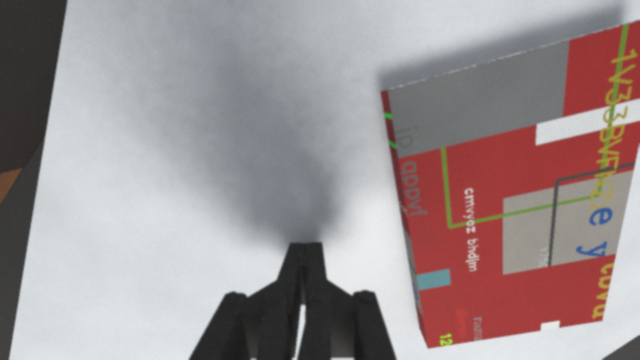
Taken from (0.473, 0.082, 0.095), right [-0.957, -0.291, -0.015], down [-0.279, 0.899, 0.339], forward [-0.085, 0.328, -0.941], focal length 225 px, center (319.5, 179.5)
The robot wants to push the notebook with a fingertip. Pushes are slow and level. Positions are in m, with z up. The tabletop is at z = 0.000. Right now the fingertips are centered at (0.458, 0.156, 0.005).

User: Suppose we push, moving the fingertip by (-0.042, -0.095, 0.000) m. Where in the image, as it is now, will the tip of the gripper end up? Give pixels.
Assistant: (488, 88)

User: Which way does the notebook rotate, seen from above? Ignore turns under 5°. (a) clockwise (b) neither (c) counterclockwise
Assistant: a
